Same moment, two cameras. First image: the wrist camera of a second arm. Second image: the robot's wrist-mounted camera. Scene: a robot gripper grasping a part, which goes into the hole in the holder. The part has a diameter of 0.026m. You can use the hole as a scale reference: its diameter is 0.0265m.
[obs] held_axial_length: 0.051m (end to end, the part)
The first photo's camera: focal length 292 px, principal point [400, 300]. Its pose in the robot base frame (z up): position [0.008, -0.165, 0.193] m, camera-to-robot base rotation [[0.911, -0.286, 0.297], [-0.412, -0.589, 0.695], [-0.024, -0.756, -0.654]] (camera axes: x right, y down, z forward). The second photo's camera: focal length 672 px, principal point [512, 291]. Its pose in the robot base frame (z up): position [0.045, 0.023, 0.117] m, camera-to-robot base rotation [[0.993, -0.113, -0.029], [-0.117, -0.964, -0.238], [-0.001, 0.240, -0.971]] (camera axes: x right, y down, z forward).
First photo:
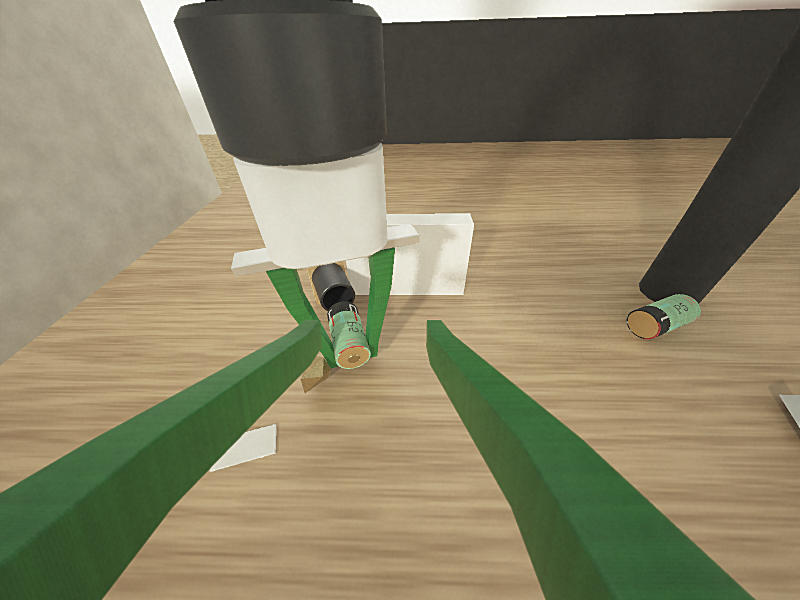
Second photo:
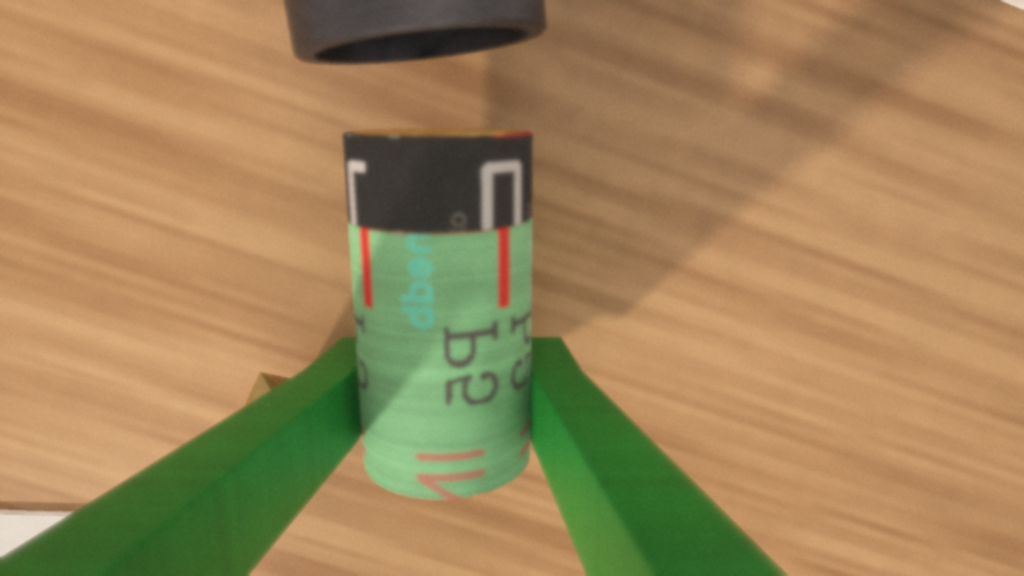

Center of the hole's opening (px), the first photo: [338, 298]
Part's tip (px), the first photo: [342, 312]
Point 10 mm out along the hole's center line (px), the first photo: [341, 305]
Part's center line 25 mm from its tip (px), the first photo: [347, 333]
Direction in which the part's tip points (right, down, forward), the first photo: [-0.30, -0.64, 0.71]
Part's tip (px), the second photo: [438, 130]
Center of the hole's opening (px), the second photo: [423, 46]
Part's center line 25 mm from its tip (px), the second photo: [443, 304]
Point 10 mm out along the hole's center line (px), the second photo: [434, 129]
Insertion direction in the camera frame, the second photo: [-0.12, -0.96, -0.24]
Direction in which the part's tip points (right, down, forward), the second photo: [0.00, -0.96, -0.27]
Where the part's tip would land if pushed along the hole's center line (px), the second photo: [428, 53]
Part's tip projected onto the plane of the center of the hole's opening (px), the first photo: [339, 305]
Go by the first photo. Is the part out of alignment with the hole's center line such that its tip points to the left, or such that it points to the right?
Right
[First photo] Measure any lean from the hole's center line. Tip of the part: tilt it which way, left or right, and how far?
6.9° to the left
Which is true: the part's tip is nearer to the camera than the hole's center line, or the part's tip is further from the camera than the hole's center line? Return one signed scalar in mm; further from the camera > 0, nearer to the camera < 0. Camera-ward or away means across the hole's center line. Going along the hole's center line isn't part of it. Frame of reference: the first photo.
7.7
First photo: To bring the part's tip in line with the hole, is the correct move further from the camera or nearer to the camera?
Nearer
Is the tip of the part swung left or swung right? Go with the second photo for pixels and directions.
It's swung right.
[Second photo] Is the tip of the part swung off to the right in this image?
Yes.
